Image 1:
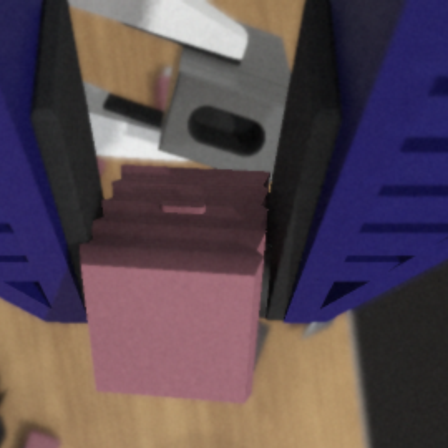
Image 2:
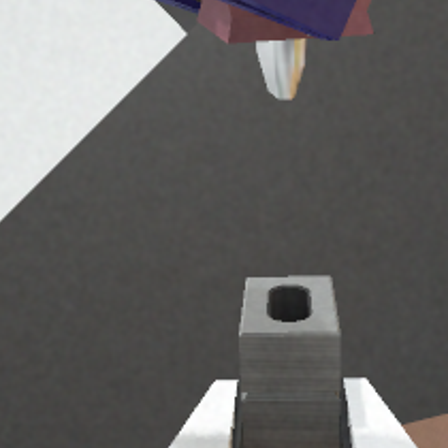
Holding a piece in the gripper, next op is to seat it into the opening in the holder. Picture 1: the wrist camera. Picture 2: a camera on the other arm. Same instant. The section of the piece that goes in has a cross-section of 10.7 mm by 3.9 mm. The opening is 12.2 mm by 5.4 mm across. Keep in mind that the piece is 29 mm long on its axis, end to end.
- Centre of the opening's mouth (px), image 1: [226, 131]
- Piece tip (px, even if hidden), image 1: [200, 206]
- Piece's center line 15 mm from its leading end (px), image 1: [186, 266]
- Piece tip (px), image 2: [281, 93]
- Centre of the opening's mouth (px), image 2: [289, 302]
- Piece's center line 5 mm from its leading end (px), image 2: [280, 50]
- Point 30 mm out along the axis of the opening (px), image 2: [285, 81]
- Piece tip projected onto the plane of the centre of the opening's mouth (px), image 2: [285, 313]
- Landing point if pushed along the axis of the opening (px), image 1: [204, 121]
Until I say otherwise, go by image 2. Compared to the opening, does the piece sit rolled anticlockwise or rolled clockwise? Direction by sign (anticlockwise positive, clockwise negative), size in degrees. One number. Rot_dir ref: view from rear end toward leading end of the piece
17
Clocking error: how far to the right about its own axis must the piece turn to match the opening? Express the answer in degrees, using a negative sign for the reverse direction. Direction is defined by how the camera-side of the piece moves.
-17
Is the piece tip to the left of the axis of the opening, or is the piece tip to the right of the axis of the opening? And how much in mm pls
0.6 mm left
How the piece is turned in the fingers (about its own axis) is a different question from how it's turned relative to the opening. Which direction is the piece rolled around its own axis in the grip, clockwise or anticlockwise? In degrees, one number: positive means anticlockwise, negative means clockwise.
0
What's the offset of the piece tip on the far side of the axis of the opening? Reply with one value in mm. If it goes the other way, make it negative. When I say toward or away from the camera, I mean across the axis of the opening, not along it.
-3.9
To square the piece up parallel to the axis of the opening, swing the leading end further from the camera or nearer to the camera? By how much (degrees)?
5 degrees nearer
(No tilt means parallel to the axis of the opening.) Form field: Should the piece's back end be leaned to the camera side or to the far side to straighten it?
The back end should be leaned 5° to the far side.
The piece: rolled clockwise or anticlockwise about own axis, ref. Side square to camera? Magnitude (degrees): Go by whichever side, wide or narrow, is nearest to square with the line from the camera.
16 degrees anticlockwise
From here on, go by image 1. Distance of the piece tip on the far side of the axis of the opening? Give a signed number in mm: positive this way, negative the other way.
-1.7
